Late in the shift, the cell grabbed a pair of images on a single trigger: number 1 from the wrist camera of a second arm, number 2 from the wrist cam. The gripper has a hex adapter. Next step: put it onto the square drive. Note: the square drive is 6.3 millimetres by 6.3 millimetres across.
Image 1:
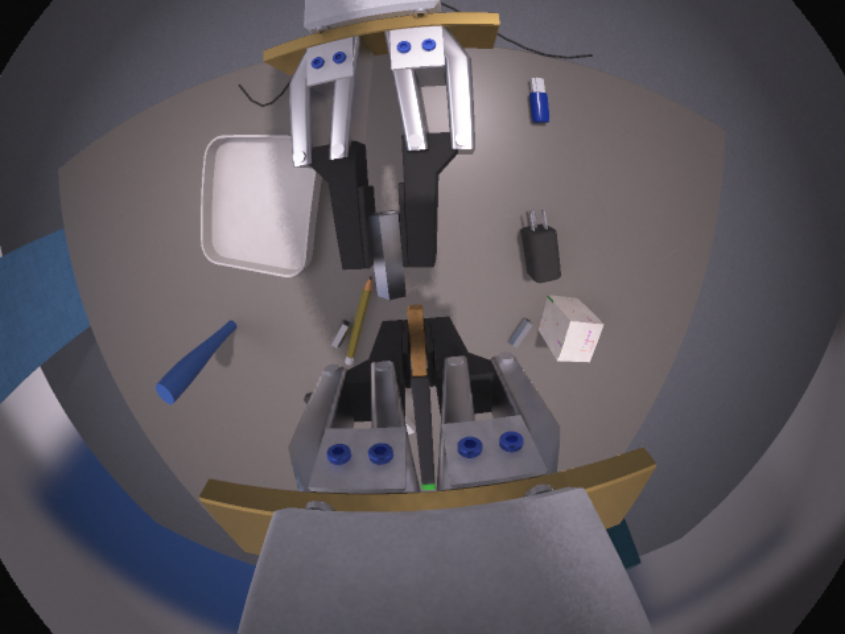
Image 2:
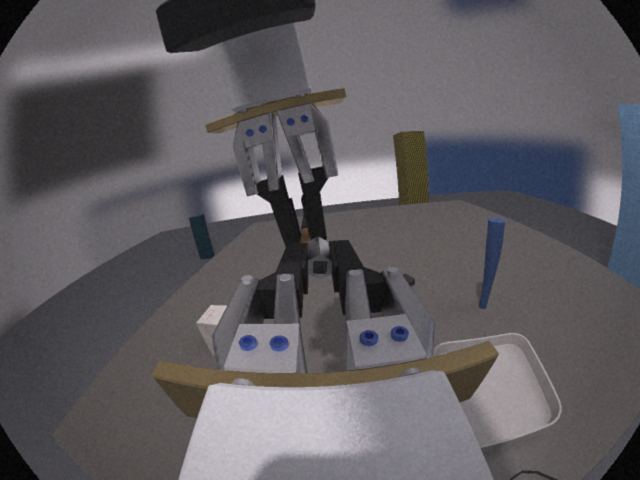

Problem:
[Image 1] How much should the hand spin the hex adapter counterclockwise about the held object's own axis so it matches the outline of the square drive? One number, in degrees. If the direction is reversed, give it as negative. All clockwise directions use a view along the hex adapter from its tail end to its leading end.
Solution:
13
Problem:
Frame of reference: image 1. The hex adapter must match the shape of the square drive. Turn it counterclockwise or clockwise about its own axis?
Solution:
counterclockwise
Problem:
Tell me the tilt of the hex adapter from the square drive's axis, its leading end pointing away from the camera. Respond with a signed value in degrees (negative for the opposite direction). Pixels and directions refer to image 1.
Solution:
2
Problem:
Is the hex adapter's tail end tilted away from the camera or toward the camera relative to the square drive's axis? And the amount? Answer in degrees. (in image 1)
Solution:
toward, 2 degrees
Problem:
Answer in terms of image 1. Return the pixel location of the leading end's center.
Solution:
(394, 293)
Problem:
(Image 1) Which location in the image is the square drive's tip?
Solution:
(415, 307)
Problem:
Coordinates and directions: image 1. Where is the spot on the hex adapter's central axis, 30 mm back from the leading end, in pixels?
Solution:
(386, 218)
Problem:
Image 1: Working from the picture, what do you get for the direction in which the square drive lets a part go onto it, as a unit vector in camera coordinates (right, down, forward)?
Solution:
[0.06, 0.90, 0.44]
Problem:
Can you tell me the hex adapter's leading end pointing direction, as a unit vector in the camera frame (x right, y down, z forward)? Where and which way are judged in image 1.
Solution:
[0.07, 0.88, 0.47]
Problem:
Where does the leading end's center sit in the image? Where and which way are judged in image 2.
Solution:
(317, 246)
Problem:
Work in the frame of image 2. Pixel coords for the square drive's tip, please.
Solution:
(306, 246)
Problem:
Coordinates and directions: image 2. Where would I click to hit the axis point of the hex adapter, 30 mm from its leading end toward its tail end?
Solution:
(319, 265)
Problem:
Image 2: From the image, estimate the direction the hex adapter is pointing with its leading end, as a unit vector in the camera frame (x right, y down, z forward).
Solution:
[-0.04, -0.28, 0.96]
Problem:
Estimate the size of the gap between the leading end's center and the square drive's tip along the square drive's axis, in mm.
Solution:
6.9 mm
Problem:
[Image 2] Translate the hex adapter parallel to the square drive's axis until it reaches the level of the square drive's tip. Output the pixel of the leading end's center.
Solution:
(317, 242)
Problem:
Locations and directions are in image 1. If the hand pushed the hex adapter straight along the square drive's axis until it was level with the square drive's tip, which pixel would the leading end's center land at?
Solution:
(396, 309)
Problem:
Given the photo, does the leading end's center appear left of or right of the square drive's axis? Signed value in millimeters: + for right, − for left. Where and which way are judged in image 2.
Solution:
7.4
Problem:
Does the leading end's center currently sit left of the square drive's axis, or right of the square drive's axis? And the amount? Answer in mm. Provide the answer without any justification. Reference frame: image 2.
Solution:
right, 7.4 mm
